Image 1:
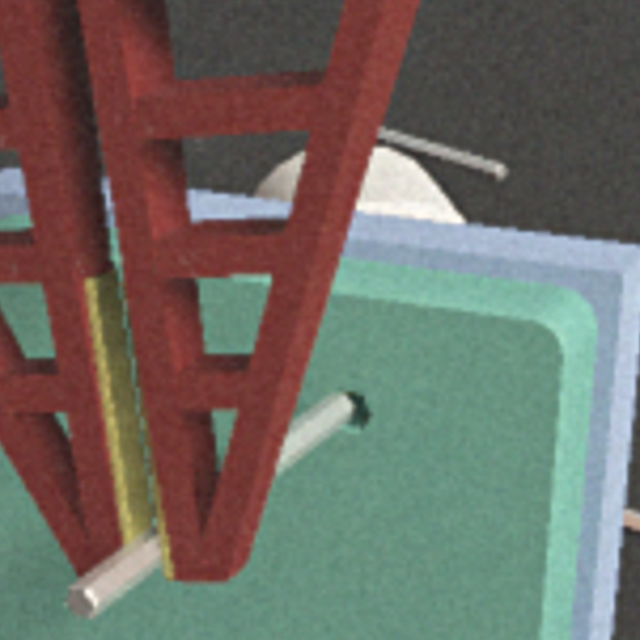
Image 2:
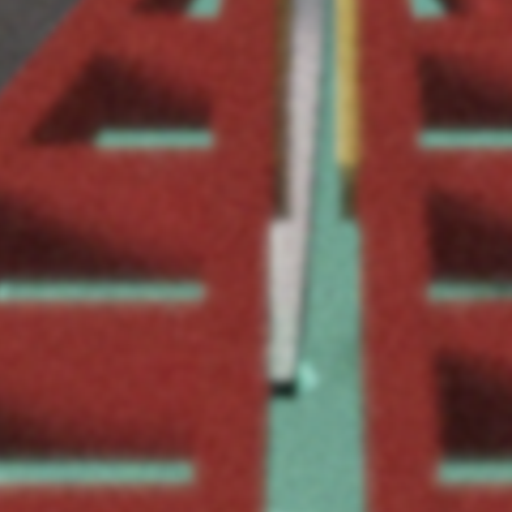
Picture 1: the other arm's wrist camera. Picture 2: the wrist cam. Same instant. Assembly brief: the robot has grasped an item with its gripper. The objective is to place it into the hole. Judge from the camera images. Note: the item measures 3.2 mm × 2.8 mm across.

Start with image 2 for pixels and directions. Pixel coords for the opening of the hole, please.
(282, 377)
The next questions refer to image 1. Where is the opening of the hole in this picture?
(349, 411)
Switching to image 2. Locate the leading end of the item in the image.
(280, 365)
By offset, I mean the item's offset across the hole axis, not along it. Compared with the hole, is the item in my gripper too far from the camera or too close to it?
It's too close to the camera.
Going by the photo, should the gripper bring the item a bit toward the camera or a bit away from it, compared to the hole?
A bit away from the camera, 1.4 mm.
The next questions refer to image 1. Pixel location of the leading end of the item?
(340, 407)
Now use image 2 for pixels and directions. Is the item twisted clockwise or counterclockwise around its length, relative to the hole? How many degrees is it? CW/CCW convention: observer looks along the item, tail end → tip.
Can't tell exactly from this view: somewhere between 13° clockwise and 17° counterclockwise. A closer look or another angle would help.
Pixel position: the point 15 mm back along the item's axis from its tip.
(293, 197)
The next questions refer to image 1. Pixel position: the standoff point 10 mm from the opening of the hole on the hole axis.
(311, 445)
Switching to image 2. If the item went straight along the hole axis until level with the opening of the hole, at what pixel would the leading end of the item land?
(280, 392)
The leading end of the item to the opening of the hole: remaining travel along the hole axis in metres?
0.0025 m
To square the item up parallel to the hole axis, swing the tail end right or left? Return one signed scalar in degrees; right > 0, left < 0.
-3
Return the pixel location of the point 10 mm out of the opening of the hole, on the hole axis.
(282, 268)
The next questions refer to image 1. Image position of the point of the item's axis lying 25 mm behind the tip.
(223, 495)
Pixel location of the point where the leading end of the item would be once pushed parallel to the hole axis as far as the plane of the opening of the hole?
(349, 398)
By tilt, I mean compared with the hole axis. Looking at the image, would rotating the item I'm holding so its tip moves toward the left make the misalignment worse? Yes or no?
No
